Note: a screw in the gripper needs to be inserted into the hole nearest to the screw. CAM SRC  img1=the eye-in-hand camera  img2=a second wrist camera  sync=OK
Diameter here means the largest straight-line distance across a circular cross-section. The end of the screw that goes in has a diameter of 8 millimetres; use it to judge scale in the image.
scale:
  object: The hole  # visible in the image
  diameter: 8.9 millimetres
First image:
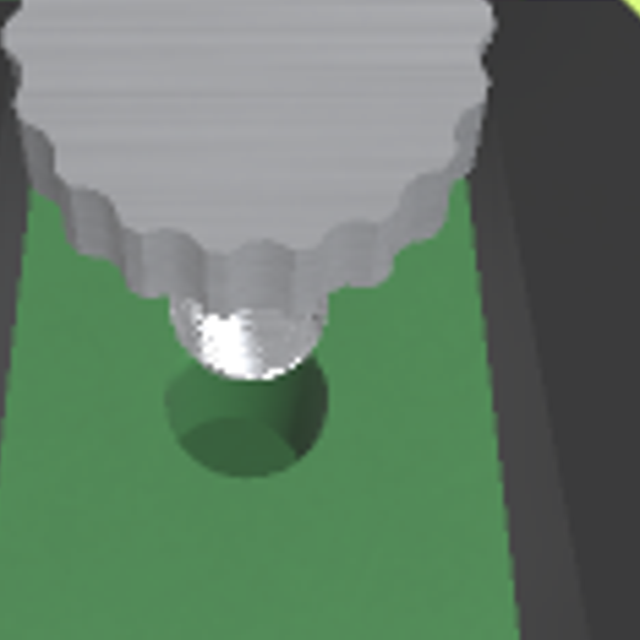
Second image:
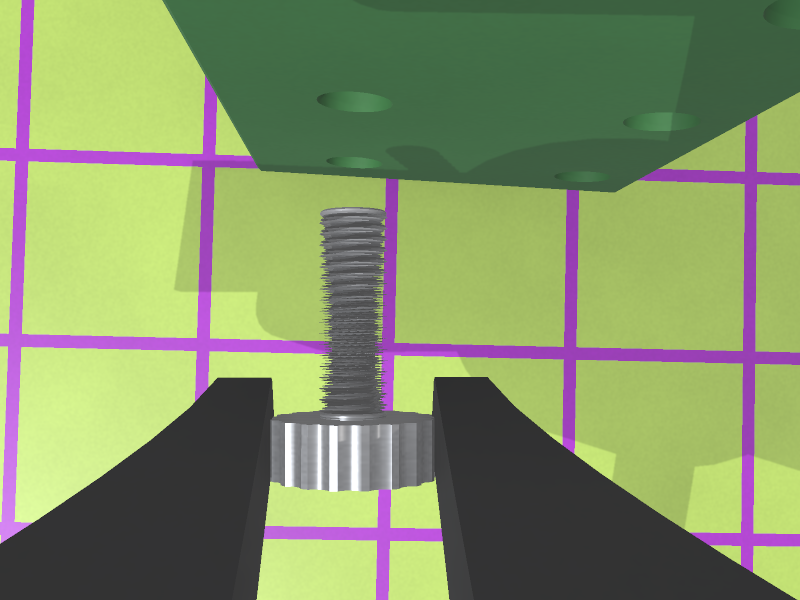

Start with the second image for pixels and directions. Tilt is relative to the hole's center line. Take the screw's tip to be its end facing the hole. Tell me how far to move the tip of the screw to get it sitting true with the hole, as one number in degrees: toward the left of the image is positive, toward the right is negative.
-3°
